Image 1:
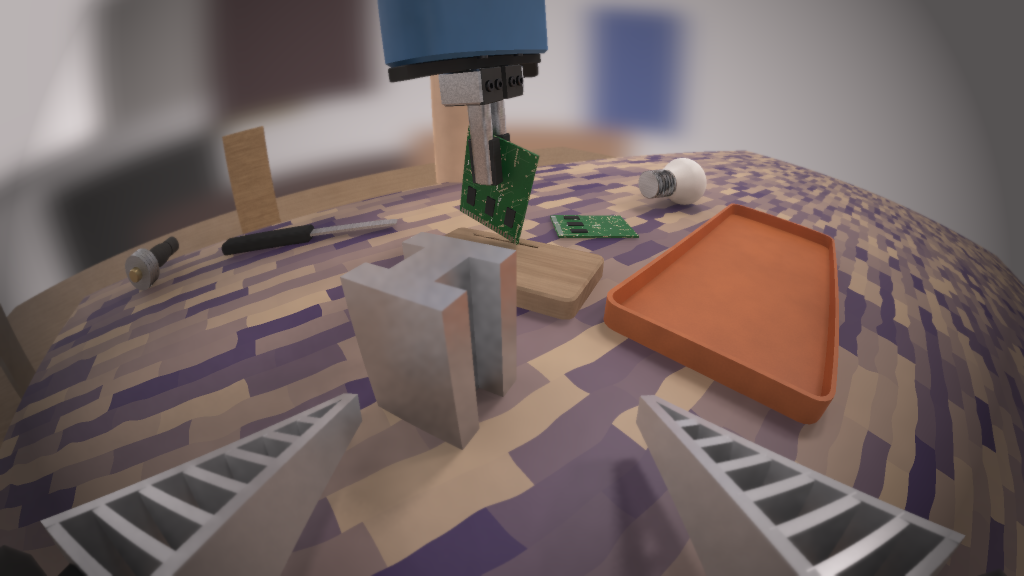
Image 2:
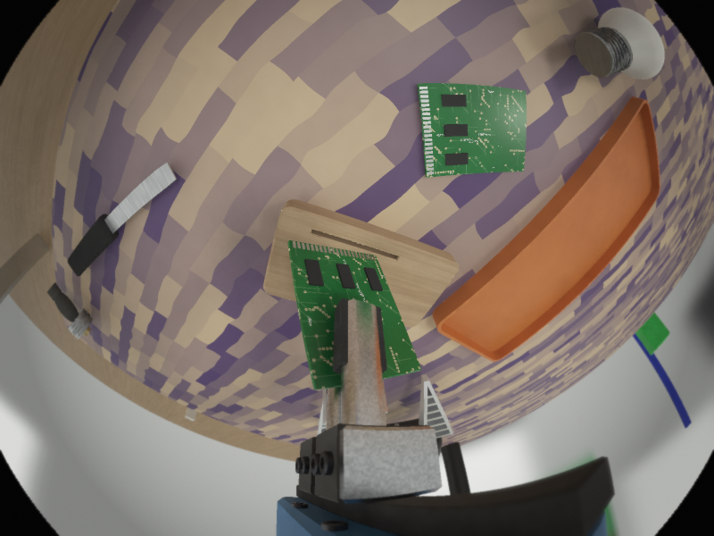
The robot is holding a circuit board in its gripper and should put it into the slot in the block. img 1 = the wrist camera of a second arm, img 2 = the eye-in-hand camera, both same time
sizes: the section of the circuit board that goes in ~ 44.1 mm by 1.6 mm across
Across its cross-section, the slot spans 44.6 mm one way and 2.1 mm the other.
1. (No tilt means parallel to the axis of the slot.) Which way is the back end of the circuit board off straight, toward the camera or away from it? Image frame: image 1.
Toward the camera, by 19°.
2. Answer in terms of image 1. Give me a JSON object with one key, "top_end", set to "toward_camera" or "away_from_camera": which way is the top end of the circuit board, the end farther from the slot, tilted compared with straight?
{"top_end": "toward_camera"}
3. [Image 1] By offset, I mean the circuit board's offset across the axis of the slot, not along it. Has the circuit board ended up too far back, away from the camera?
Yes
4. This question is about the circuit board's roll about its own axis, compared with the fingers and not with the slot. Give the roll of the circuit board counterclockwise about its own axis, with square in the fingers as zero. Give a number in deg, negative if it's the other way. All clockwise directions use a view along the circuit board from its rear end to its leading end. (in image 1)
-6
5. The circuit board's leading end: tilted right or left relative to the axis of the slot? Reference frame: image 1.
left
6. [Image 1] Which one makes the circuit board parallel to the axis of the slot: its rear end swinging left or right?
left
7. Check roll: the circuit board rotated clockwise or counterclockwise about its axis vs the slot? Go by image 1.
clockwise
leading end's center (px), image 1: [488, 226]
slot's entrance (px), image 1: [503, 240]
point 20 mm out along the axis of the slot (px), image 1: [503, 208]
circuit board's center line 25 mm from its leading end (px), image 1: [493, 192]
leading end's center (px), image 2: [335, 249]
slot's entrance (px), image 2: [356, 245]
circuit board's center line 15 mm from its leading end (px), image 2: [343, 276]
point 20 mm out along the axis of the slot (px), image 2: [359, 270]
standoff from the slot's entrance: 7.2 mm
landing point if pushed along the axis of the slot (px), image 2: [335, 241]
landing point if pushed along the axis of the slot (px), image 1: [488, 237]
